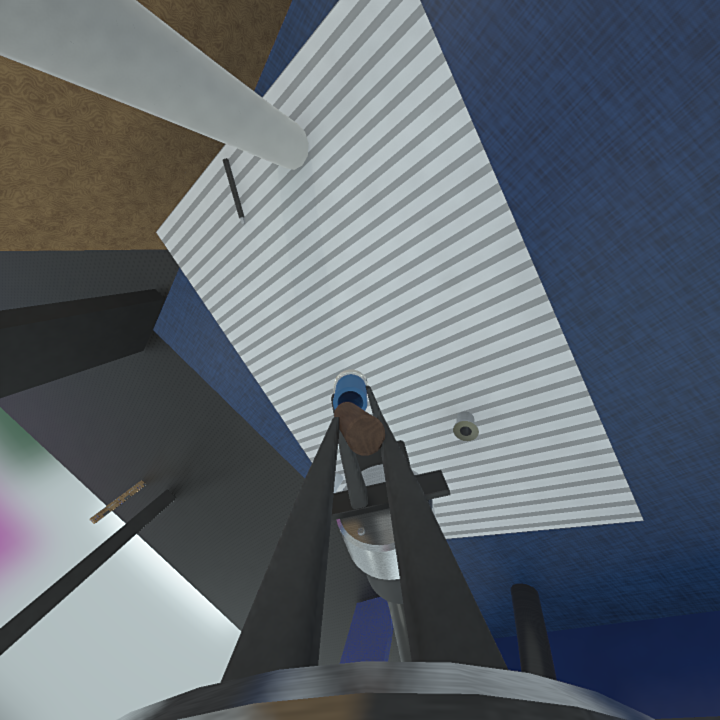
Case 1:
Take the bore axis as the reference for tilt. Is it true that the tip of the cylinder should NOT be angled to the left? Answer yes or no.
yes

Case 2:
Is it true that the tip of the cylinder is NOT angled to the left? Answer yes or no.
no

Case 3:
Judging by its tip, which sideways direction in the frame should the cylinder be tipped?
Right

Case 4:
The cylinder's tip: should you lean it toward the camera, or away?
toward

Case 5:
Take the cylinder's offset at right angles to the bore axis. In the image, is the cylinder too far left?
Yes

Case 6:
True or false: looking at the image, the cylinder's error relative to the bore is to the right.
False

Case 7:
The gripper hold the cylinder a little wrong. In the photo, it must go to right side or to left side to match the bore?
Right side

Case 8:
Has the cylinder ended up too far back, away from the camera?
Yes

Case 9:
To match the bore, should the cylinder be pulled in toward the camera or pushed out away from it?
Pulled in

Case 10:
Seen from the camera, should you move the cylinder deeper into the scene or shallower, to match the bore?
Shallower
